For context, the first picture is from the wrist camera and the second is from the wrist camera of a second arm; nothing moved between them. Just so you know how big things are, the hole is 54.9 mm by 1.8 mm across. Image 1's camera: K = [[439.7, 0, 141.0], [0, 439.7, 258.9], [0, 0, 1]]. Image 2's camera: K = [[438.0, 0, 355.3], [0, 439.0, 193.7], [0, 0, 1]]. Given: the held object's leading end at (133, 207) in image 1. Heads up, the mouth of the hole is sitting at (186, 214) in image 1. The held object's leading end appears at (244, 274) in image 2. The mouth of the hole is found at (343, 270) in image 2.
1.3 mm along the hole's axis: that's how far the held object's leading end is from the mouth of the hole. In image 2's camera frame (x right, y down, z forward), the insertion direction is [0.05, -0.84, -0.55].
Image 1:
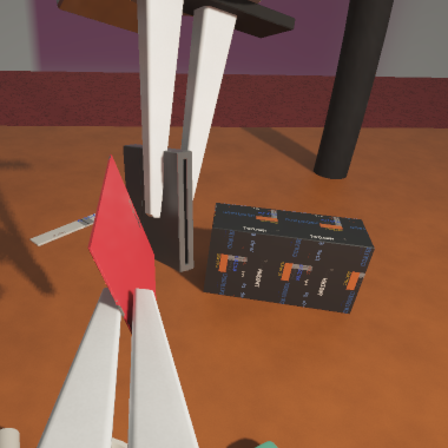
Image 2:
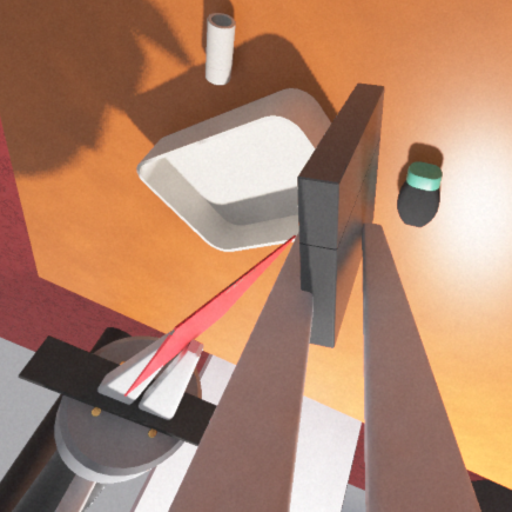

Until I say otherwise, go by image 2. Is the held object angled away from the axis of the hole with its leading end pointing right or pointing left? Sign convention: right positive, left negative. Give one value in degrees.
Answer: 26

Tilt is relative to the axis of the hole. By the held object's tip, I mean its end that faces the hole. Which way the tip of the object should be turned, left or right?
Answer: It should be turned to the left.

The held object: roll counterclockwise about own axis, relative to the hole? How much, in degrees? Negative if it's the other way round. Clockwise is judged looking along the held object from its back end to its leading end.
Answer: 20

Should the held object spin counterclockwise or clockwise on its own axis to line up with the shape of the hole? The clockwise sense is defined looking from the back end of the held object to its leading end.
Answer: clockwise

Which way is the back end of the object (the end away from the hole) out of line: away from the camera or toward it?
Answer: Away from the camera

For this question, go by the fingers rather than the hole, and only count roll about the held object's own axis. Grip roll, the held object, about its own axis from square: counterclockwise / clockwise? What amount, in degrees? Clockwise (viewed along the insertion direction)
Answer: 25° counterclockwise
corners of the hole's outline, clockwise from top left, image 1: (183, 161), (186, 160), (188, 262), (185, 263)
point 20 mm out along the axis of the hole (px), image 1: (211, 222)
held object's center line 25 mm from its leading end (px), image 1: (131, 231)
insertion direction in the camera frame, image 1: [-0.52, -0.27, 0.81]
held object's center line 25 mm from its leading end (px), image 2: (220, 302)
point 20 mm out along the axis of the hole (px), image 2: (342, 311)
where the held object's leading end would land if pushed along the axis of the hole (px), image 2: (244, 271)
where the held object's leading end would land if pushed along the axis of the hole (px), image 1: (131, 207)

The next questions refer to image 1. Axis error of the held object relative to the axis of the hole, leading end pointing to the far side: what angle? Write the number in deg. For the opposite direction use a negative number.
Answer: 26
